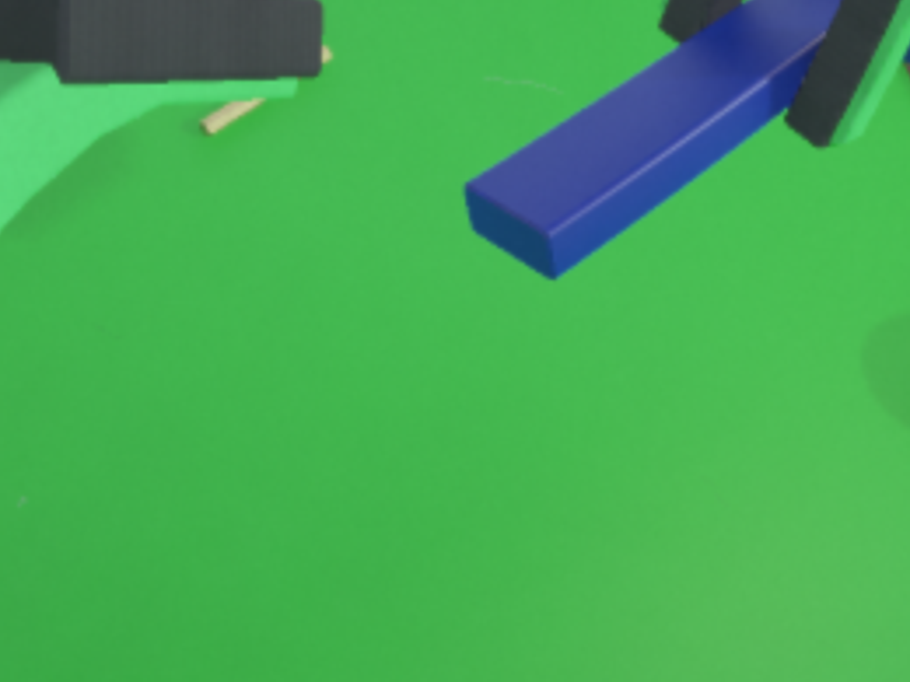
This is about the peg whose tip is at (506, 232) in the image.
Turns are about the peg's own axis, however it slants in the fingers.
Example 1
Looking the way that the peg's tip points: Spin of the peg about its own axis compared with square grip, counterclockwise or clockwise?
clockwise
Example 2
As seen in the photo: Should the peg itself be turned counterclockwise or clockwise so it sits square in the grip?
clockwise
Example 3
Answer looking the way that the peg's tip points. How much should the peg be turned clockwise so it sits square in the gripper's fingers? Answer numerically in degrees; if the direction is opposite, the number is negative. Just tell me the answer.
-18.3
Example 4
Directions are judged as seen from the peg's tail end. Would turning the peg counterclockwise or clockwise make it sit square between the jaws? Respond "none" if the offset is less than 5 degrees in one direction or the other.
counterclockwise
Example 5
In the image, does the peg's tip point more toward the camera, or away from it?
toward
